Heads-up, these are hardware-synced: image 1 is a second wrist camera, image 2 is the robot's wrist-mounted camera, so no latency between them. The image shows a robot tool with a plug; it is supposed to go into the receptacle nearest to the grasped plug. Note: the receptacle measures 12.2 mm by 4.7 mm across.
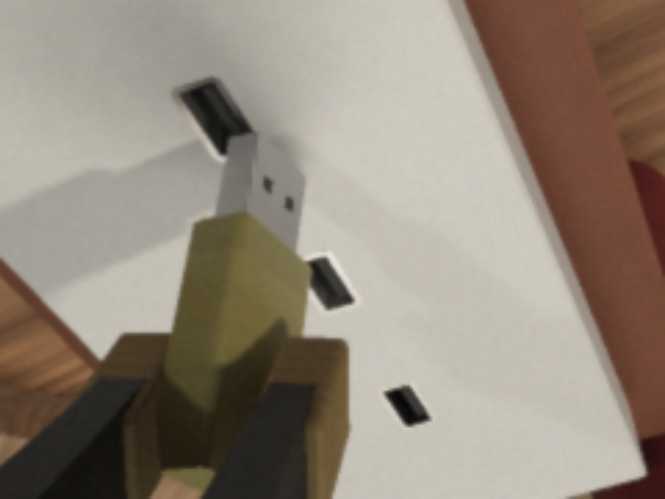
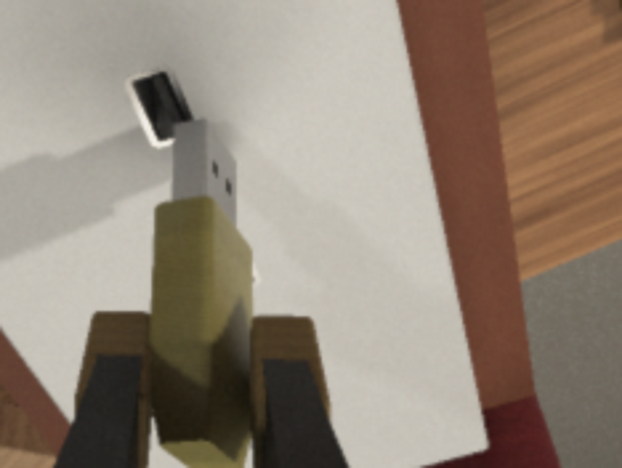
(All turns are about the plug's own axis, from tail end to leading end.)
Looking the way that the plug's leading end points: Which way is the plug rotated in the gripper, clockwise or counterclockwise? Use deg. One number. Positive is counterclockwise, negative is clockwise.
21.0
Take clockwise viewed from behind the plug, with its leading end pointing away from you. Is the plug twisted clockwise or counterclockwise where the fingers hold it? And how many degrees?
Counterclockwise, 21.0 deg
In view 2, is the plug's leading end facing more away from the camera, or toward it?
Away
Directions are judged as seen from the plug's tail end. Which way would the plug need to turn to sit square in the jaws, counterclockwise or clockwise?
Clockwise
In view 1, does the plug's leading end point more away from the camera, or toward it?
Away
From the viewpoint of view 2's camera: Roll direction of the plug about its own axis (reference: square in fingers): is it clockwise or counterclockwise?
Counterclockwise
